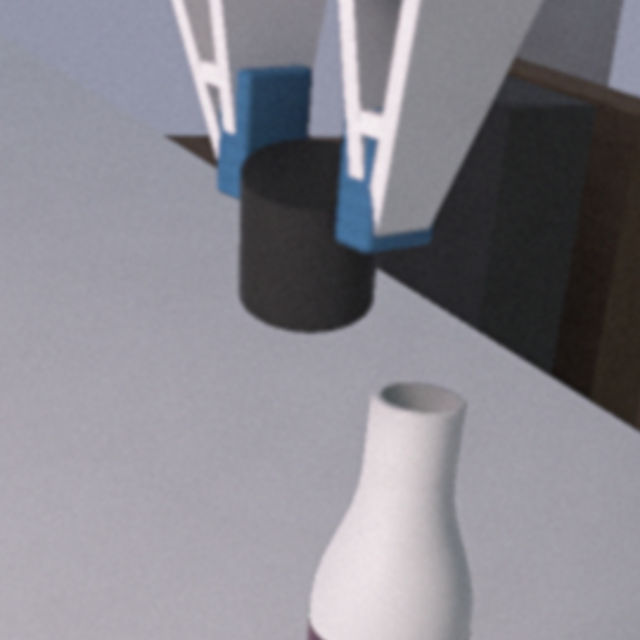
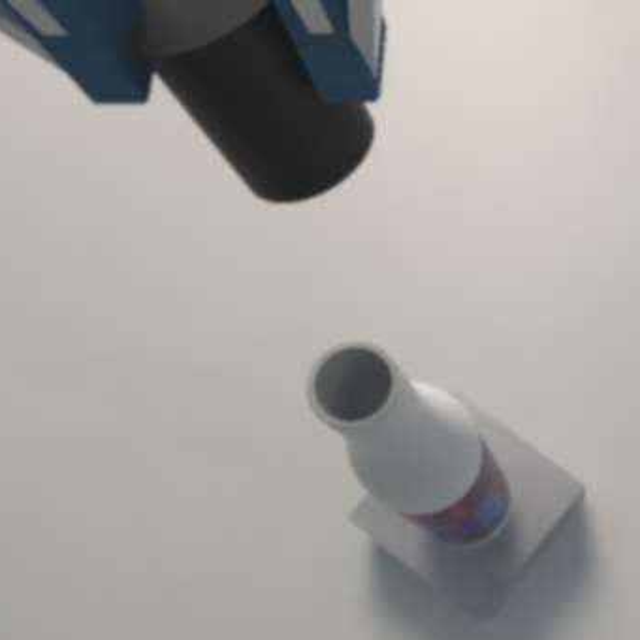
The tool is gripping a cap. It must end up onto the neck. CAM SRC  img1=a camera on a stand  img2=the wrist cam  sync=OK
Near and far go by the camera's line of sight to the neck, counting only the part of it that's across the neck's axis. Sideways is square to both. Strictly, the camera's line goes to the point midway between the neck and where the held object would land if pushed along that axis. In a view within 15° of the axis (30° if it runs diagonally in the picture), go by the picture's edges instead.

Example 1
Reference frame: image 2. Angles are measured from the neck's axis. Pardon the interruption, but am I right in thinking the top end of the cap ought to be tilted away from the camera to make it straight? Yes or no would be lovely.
No
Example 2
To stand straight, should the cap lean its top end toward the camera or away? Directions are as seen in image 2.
toward
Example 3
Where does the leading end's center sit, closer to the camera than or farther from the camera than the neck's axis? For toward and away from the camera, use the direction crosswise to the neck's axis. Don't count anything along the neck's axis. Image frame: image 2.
Farther
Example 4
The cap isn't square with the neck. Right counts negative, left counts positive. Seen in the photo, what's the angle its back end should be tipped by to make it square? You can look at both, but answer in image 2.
-2°
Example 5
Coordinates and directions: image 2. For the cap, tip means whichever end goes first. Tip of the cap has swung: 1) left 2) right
2
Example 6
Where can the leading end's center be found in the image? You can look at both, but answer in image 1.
(306, 295)
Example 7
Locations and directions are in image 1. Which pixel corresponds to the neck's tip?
(419, 397)
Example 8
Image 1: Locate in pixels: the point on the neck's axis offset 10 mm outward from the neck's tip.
(428, 331)
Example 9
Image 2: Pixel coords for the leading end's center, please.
(310, 152)
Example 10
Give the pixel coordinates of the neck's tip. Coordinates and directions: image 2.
(353, 383)
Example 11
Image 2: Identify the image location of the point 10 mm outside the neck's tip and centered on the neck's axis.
(325, 354)
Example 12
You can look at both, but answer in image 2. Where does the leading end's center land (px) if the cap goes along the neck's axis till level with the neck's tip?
(361, 239)
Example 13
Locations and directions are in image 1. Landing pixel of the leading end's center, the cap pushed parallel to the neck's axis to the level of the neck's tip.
(294, 424)
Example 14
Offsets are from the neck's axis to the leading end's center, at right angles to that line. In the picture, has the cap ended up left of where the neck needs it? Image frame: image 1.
Yes
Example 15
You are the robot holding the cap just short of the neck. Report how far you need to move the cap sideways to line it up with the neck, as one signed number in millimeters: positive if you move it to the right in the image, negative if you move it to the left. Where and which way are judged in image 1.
+17 mm
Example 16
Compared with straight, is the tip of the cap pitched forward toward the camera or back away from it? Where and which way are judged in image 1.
The tip is pitched back away from the camera.
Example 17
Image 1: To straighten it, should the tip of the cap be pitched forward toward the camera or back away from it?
The tip should be pitched forward toward the camera.
